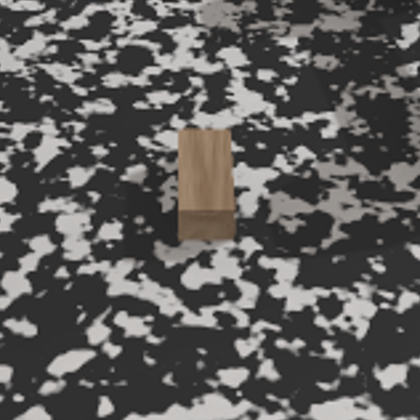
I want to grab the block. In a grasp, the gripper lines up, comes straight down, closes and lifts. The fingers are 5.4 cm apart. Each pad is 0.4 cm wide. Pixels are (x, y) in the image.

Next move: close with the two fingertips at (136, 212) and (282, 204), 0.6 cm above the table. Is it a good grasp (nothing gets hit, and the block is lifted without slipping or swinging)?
Yes.
